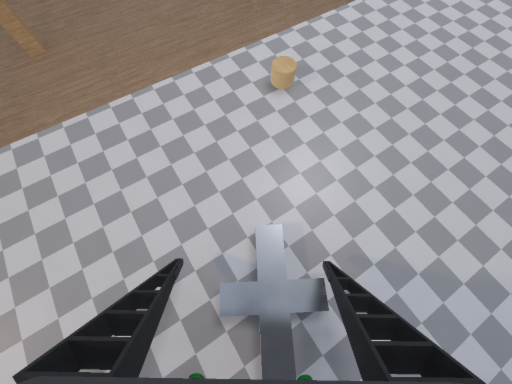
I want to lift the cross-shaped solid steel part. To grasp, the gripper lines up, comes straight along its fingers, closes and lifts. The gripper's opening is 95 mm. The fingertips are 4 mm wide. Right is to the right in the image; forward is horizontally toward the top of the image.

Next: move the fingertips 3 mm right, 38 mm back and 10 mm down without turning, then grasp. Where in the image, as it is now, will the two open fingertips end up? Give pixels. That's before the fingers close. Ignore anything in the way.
[184, 322] and [328, 324]

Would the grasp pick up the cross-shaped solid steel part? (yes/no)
yes

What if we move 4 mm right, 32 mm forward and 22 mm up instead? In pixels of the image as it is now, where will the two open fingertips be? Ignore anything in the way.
[186, 205] and [333, 208]

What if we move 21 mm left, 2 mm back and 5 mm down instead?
[154, 263] and [290, 266]
